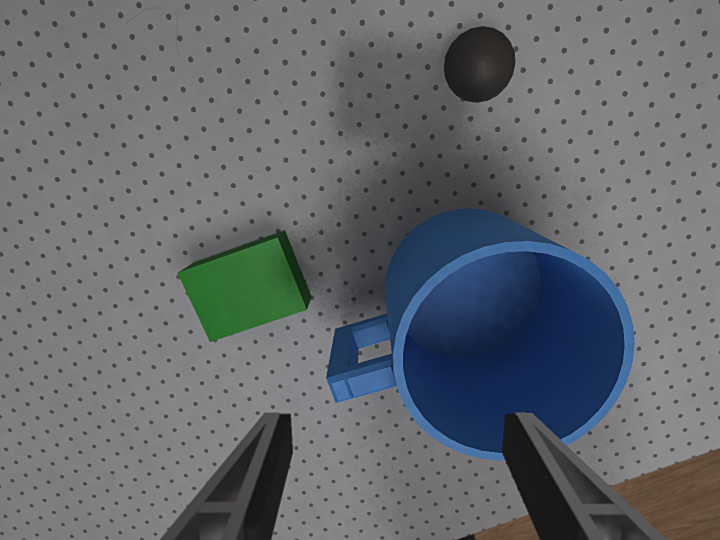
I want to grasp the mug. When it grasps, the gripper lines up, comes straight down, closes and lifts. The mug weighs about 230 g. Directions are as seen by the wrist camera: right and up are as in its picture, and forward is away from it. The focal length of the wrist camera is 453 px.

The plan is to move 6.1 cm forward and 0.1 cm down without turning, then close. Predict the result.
The fingers miss it, and close on air.
